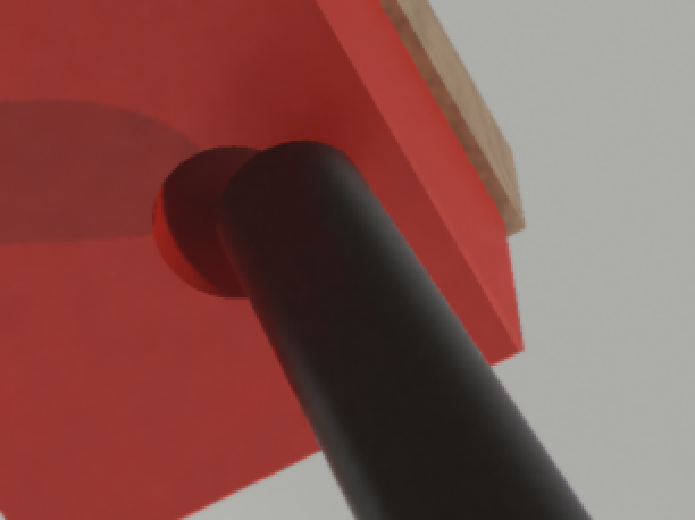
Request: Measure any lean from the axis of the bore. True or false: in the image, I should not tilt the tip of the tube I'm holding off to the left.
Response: True
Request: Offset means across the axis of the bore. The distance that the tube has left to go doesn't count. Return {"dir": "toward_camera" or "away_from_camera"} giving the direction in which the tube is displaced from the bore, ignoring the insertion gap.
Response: {"dir": "toward_camera"}
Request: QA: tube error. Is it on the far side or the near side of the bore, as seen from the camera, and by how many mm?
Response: Near side, 5.8 mm
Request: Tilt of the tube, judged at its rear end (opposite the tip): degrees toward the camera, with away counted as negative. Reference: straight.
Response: -5°
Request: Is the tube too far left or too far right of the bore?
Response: right
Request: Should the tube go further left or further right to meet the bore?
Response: left
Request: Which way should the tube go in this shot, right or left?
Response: It should go left.
